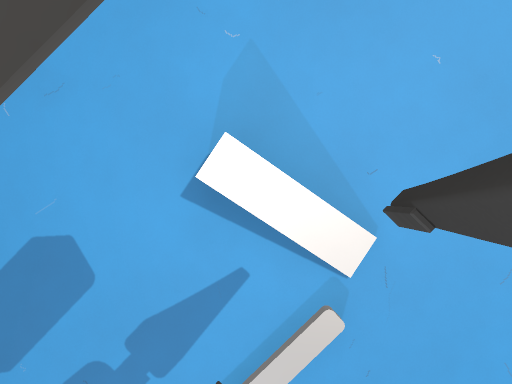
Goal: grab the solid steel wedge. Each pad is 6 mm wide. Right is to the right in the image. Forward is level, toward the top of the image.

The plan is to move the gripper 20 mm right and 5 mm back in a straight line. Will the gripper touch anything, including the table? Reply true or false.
false
